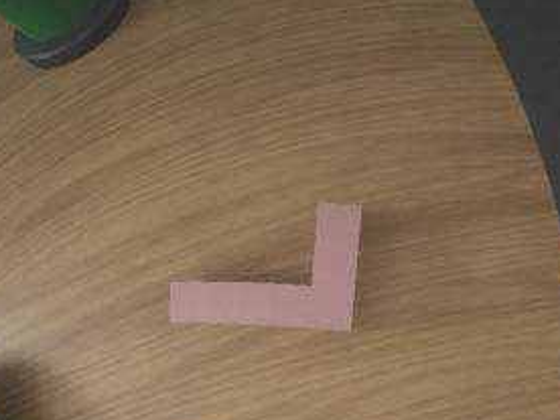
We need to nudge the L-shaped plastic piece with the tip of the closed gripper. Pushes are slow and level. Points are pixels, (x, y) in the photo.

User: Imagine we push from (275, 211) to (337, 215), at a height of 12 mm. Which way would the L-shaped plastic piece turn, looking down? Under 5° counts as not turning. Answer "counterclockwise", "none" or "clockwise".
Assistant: clockwise
